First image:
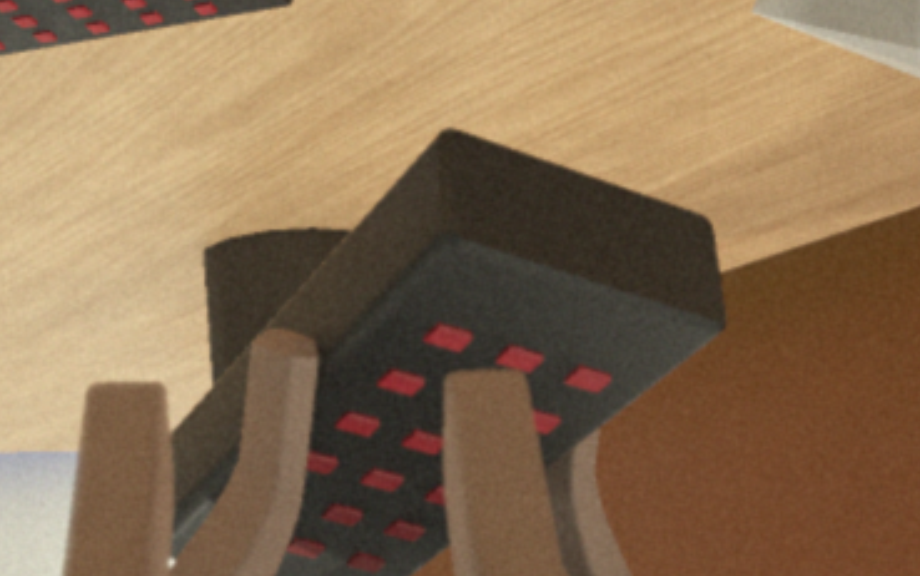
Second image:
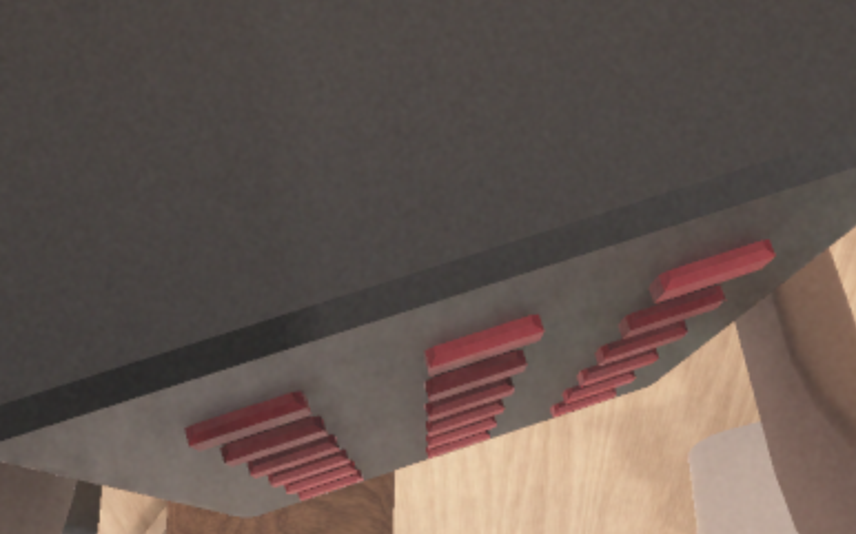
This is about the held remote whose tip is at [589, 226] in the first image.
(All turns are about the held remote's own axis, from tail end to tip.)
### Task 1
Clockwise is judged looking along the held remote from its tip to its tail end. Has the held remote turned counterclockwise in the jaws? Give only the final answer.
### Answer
No
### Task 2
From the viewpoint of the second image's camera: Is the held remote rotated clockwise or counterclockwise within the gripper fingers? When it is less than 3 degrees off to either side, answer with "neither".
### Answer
Counterclockwise
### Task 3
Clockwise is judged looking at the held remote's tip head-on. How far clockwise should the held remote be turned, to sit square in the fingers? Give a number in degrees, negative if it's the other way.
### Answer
-16
